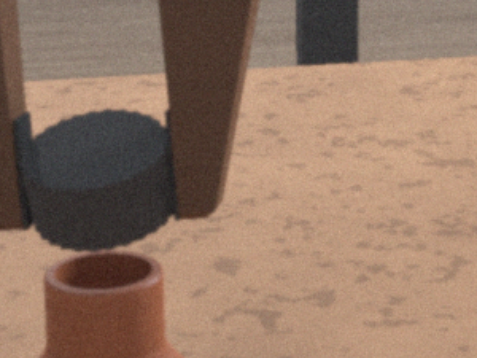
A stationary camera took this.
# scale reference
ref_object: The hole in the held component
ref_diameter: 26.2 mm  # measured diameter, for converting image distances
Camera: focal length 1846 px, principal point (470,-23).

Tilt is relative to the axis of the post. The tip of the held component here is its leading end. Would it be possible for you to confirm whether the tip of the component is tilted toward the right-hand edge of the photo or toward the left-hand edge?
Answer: It is tilted toward the right-hand edge.

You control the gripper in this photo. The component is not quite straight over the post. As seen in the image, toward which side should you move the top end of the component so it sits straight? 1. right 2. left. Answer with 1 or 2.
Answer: 1

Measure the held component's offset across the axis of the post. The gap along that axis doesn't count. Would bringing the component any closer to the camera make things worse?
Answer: No

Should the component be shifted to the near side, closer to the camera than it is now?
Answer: Yes

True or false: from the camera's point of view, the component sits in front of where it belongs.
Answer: False

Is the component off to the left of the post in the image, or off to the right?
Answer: It's off to the right.

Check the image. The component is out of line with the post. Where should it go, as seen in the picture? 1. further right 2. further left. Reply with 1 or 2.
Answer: 2

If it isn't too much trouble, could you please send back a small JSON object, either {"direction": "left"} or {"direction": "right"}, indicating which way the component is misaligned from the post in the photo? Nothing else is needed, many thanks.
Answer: {"direction": "right"}

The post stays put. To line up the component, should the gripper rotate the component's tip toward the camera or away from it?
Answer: Rotate the tip 14° toward the camera.

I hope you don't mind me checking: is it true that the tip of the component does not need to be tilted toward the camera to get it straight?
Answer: No
